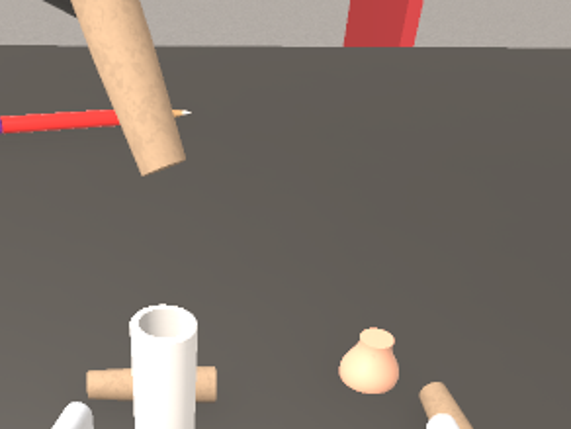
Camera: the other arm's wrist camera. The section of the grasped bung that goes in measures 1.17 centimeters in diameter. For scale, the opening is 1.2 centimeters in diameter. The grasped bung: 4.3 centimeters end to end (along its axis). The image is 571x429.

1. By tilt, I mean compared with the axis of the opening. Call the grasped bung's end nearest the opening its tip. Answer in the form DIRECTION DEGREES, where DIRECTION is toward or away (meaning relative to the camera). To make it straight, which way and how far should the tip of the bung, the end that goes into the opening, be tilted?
away 26
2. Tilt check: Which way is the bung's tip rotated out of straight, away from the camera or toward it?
The tip is rotated 26° toward the camera.
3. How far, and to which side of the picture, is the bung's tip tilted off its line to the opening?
21° to the right
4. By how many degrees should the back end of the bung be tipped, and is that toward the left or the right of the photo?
21°, toward the right.
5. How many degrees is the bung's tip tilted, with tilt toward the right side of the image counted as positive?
21°
